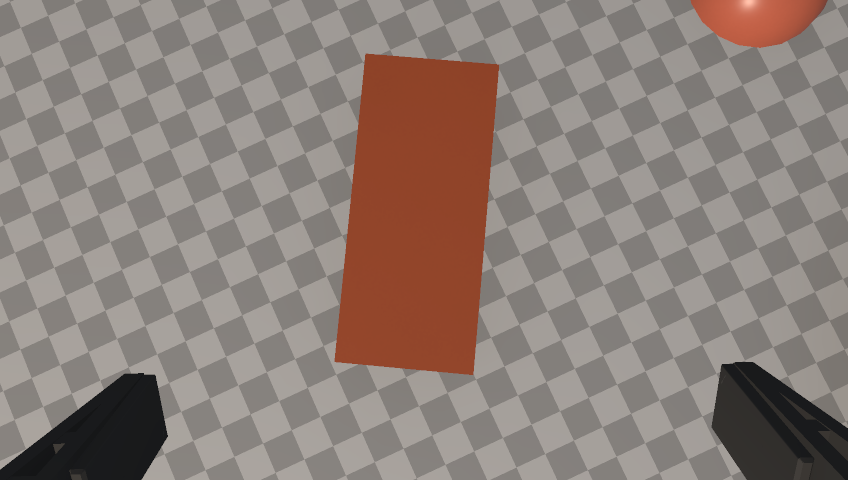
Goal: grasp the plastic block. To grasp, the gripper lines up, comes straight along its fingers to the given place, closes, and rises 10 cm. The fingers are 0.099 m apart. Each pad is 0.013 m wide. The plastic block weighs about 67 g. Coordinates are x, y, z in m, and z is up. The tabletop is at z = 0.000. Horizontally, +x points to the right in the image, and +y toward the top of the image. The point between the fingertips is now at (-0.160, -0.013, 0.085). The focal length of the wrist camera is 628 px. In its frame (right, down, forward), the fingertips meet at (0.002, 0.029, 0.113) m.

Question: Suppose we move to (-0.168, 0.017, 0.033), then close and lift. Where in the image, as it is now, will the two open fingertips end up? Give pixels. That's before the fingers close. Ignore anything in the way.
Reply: (222, 253) and (595, 245)

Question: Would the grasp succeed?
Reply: No
